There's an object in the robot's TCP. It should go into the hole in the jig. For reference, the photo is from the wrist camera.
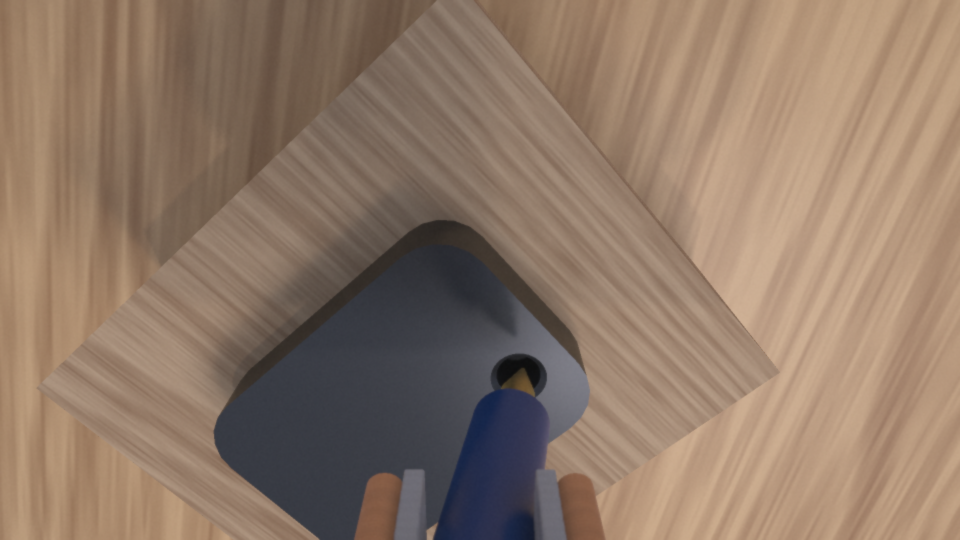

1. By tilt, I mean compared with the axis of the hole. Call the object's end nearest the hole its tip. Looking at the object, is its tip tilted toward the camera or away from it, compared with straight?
away
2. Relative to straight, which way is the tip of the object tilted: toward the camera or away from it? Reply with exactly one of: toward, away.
away
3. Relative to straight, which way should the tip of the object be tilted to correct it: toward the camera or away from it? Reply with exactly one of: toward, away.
toward
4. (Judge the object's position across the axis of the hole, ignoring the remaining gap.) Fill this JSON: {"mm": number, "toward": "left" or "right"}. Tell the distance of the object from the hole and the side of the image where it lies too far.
{"mm": 0.9, "toward": "right"}
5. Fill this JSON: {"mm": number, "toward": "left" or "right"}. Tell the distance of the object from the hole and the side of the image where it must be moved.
{"mm": 0.9, "toward": "left"}
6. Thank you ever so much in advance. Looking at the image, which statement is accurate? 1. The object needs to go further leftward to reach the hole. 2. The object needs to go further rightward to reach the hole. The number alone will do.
1
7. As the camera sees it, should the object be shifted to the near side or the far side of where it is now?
the far side
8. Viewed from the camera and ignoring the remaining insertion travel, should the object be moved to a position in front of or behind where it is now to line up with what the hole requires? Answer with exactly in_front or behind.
behind
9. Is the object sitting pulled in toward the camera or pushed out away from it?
Pulled in toward the camera, 5.4 mm.
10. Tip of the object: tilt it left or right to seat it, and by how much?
Left by 8.9°
